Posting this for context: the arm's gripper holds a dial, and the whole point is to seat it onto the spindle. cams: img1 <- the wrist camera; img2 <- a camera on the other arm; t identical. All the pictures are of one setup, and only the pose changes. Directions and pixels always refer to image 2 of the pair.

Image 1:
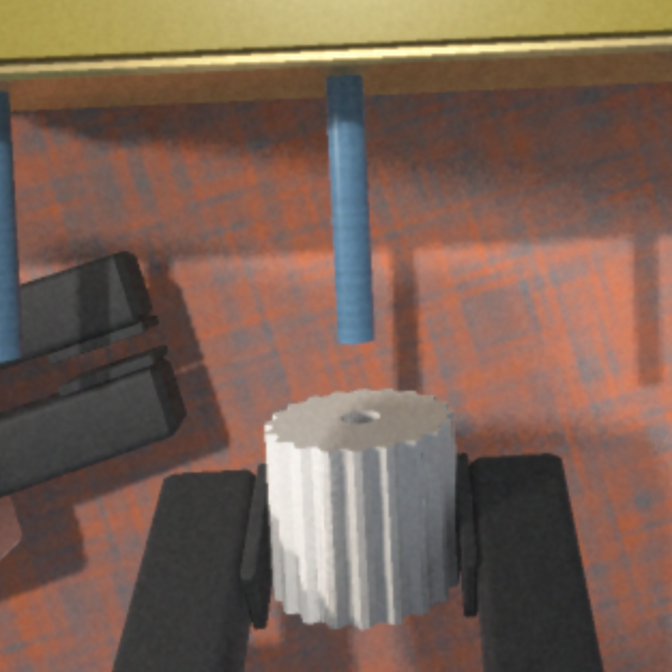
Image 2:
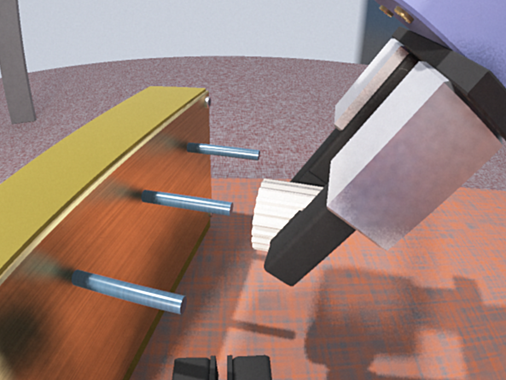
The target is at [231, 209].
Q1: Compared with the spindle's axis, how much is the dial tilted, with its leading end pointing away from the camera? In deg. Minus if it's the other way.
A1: 0
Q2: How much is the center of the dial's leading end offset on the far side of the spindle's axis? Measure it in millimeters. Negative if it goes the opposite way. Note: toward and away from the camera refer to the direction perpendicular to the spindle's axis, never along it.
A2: 0.0
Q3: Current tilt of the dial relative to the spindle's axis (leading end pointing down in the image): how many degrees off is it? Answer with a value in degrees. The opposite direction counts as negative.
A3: 0
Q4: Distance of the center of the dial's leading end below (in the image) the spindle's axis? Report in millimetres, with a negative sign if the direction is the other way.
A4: 0.0
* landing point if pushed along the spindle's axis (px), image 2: [231, 209]
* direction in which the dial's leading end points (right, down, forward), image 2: [-0.97, -0.16, 0.16]

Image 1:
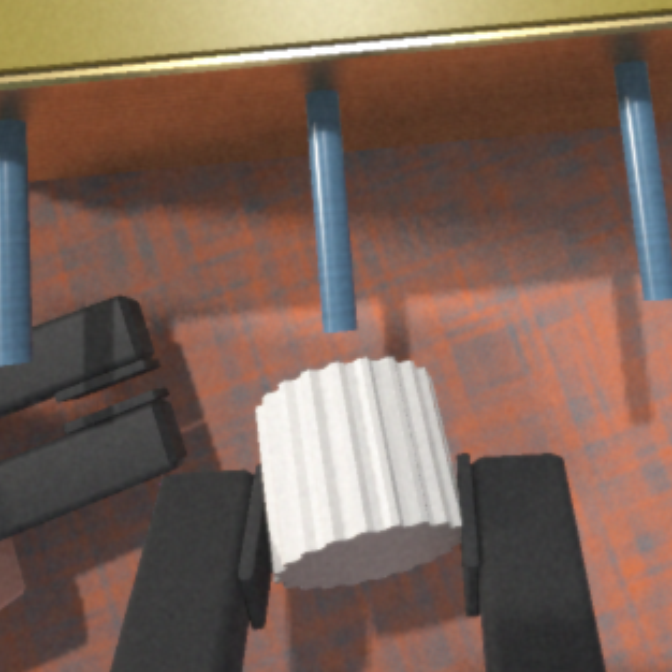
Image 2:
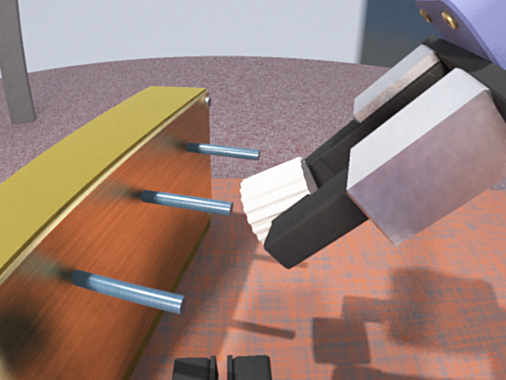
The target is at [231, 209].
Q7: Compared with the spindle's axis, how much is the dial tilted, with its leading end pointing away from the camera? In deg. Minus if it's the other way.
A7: 11
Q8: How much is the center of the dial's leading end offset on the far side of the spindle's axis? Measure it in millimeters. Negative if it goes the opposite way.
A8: -0.1
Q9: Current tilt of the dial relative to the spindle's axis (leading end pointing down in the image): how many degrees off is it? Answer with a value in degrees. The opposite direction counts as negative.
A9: 28
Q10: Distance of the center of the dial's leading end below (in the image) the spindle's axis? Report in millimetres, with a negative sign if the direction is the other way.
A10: -0.1
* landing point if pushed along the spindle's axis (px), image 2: [231, 208]
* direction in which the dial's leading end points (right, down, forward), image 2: [-0.89, 0.33, 0.33]

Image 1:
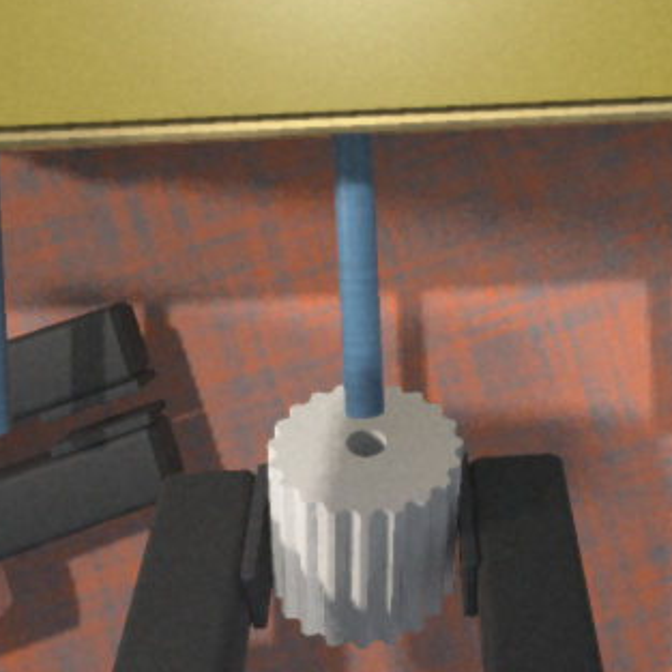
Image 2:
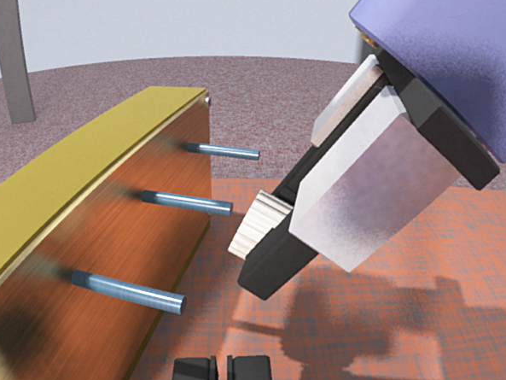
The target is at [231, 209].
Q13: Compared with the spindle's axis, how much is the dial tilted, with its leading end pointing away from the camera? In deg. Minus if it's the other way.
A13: -9
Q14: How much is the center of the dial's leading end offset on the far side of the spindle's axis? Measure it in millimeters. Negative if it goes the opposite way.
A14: 1.8
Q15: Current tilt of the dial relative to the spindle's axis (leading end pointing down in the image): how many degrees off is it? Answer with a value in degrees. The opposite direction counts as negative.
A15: -20
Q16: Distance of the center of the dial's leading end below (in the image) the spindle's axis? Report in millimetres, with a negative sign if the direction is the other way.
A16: 3.1
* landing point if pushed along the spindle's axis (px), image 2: [231, 217]
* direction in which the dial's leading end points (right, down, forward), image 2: [-0.88, -0.48, 0.00]

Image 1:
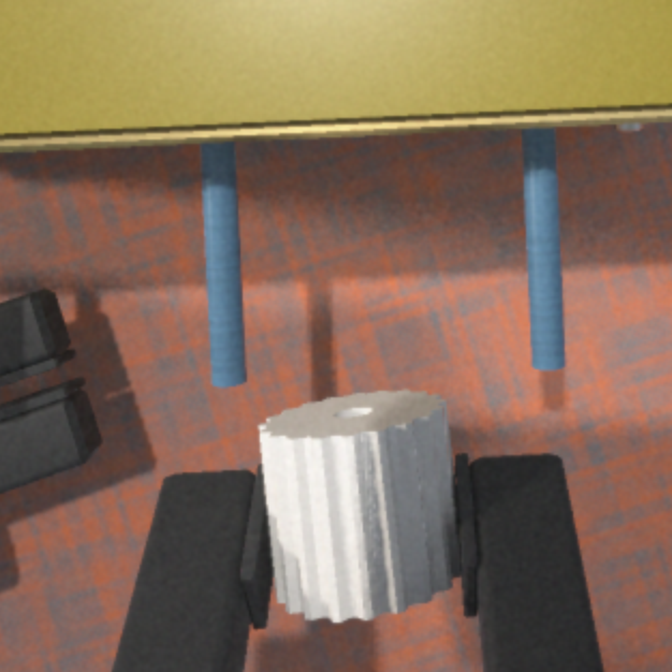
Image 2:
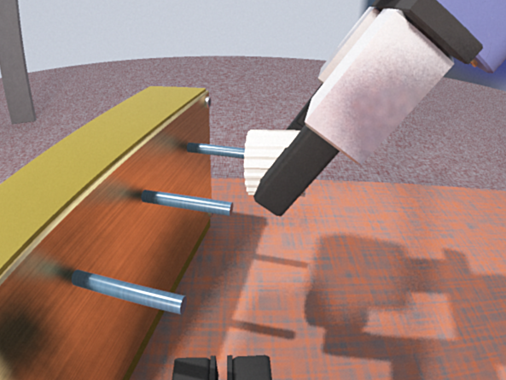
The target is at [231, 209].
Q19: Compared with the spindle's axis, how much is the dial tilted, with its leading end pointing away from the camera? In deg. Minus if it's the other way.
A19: -1
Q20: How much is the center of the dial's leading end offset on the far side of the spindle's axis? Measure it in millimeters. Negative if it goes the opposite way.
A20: 11.2
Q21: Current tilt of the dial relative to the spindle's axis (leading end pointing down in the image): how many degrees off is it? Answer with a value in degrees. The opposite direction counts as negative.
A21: 7
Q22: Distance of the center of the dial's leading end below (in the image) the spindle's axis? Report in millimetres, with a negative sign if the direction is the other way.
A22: -18.5
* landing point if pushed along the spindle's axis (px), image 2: [244, 161]
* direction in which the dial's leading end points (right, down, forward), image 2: [-0.99, -0.05, 0.16]

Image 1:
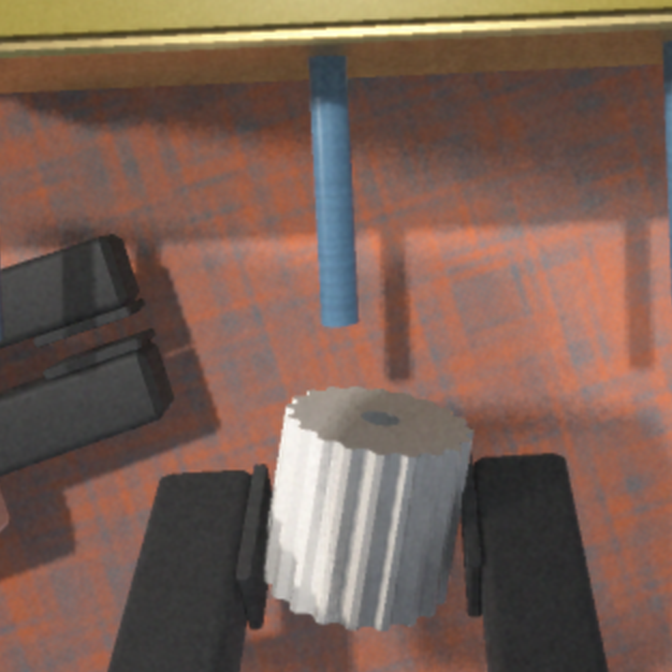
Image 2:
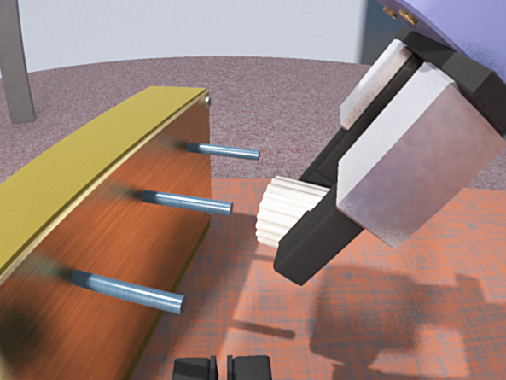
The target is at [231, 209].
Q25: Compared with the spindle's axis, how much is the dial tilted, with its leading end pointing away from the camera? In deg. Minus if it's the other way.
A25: 10
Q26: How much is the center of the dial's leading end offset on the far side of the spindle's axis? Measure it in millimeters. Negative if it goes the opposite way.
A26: 4.3
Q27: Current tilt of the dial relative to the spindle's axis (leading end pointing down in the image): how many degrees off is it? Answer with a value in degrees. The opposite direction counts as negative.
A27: -6
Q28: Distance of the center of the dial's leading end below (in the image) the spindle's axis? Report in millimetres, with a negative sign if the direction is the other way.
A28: -2.1
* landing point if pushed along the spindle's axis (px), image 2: [234, 203]
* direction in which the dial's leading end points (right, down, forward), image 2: [-0.91, -0.27, 0.32]
